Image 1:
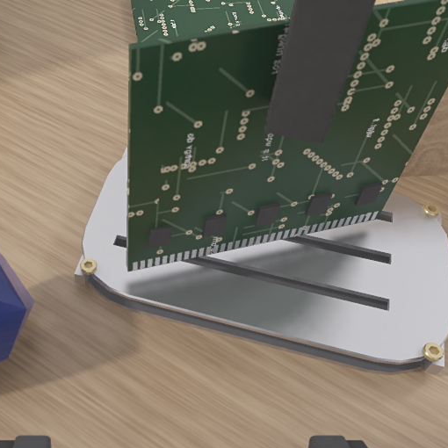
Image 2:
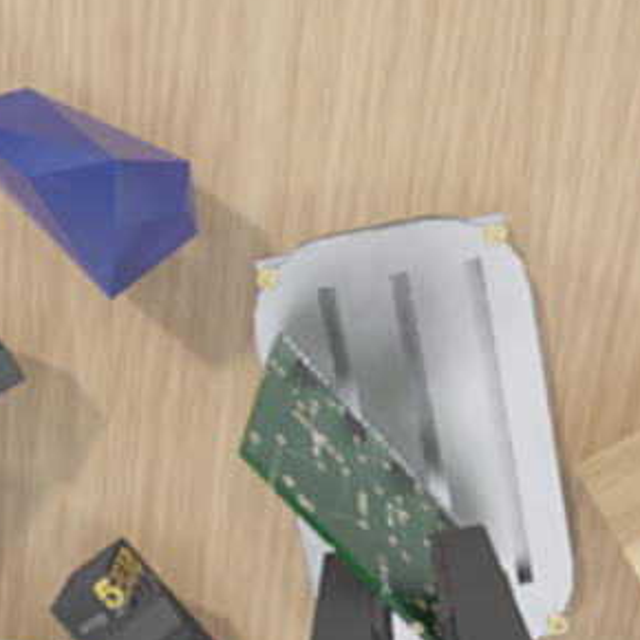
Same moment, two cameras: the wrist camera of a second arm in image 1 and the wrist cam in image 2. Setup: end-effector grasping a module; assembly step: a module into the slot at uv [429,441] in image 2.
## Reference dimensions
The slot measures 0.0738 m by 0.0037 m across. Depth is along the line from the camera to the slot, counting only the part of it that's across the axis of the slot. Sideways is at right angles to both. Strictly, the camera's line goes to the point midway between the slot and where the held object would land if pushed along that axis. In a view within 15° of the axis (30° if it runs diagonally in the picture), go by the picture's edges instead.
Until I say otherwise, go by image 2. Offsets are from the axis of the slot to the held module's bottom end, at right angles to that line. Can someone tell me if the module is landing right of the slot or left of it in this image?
It's landing left of it.

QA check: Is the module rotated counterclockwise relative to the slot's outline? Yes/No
Yes

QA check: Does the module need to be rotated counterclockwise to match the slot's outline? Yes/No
No

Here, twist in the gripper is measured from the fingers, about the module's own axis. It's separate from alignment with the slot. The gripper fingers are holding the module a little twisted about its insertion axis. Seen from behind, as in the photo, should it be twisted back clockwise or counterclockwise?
Clockwise

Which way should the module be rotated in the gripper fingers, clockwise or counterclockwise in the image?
Clockwise

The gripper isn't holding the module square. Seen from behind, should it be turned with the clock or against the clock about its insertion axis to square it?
It should be turned with the clock.

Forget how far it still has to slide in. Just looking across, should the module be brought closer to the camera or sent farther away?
closer

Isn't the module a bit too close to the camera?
No
